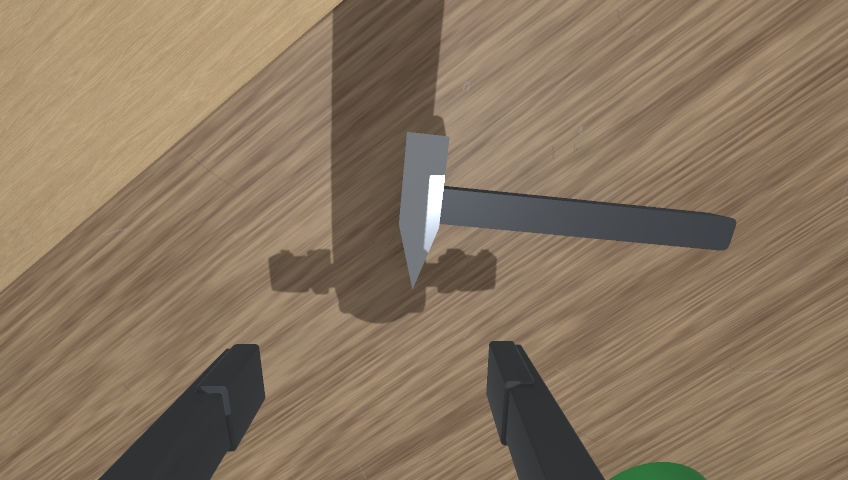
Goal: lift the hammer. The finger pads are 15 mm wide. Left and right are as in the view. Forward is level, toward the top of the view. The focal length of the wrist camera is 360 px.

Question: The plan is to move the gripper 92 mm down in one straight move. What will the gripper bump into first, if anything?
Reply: Nothing
